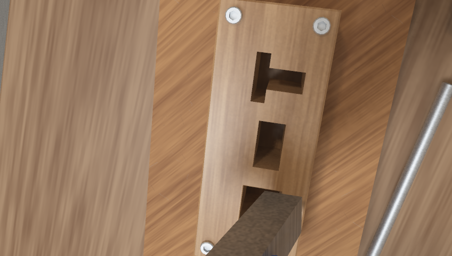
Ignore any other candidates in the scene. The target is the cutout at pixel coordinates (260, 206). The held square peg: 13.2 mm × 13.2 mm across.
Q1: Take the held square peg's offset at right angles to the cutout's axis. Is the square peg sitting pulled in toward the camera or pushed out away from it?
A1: Pulled in toward the camera, 4.1 mm.
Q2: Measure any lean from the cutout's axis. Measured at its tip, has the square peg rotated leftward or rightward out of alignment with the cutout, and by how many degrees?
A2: Rightward, 16.5°
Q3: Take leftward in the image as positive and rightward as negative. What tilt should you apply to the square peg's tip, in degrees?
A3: 16.5°
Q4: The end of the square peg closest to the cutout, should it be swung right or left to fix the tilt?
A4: It should be swung left.
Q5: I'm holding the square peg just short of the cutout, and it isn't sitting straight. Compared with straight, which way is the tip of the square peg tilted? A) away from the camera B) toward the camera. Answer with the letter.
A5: B
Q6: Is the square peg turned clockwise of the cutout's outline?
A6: No.
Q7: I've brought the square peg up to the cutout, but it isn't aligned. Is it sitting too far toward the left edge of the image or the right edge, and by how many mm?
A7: The right edge, 8.2 mm
